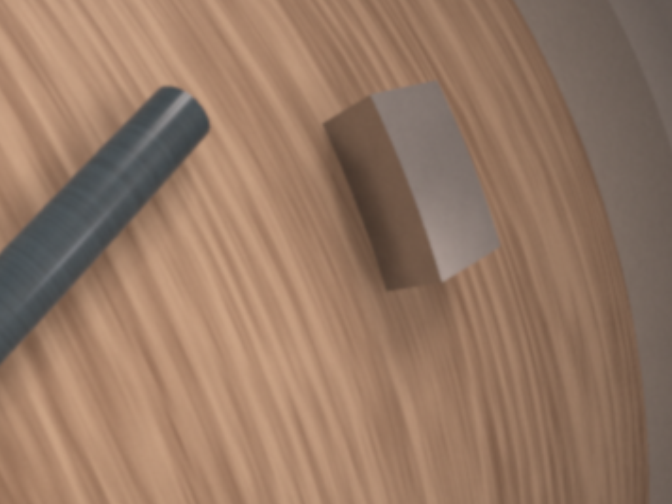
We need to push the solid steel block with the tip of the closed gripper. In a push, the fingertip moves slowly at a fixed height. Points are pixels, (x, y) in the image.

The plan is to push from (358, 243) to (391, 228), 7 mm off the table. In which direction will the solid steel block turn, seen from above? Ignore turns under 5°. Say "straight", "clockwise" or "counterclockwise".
counterclockwise

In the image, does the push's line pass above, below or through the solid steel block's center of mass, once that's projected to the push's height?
Below it

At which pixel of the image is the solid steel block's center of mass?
(416, 183)

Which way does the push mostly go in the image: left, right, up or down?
right
